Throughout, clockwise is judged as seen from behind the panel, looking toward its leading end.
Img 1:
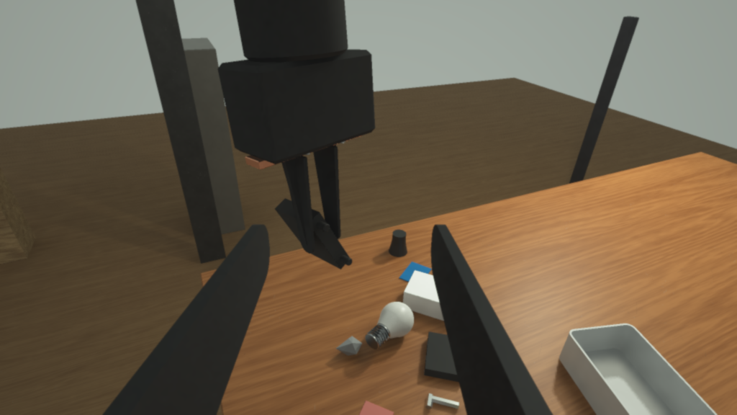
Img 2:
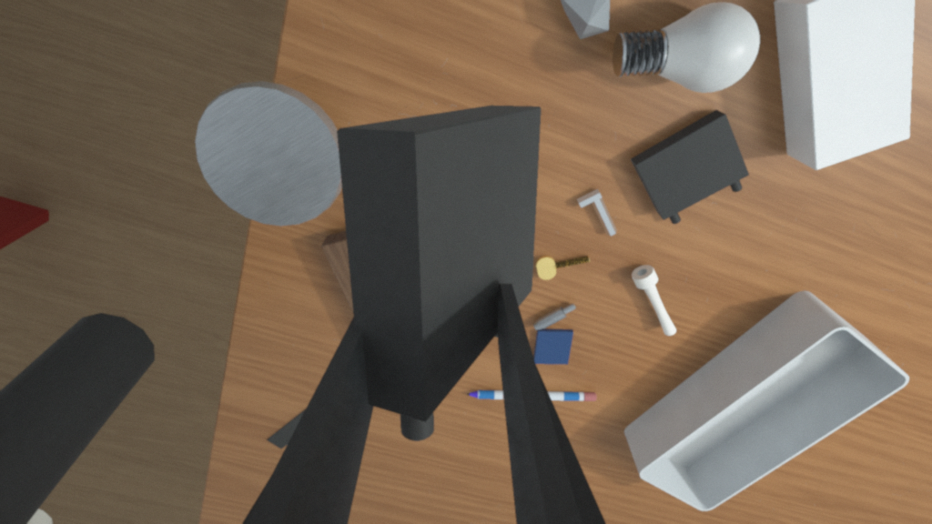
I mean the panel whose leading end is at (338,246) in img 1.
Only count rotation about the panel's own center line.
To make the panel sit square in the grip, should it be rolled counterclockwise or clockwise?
Counterclockwise
